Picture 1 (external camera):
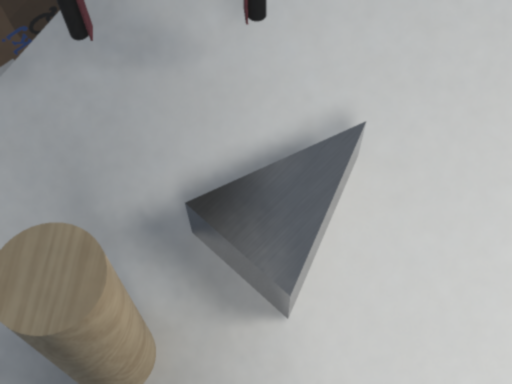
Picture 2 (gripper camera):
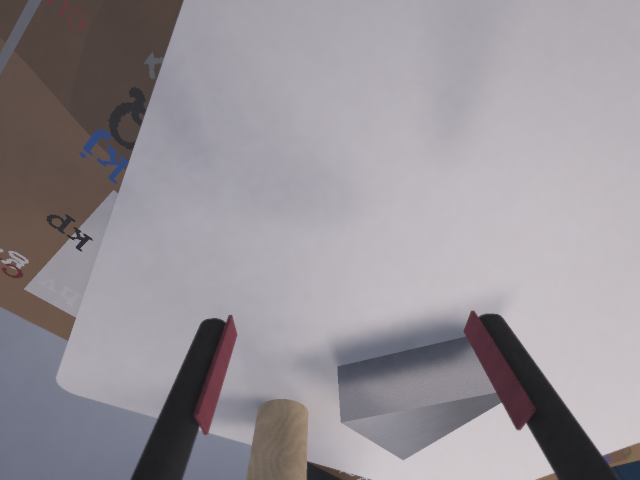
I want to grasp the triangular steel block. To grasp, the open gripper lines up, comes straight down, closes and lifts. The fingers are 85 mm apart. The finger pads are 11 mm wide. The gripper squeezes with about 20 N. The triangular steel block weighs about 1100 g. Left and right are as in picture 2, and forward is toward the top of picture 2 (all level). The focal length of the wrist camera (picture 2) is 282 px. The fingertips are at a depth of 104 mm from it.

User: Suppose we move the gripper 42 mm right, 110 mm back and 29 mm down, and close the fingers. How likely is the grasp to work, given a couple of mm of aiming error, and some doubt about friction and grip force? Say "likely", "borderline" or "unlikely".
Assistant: borderline

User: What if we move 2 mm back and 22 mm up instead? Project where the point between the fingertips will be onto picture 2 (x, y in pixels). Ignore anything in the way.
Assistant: (357, 384)

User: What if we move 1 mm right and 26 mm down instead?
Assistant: (348, 277)
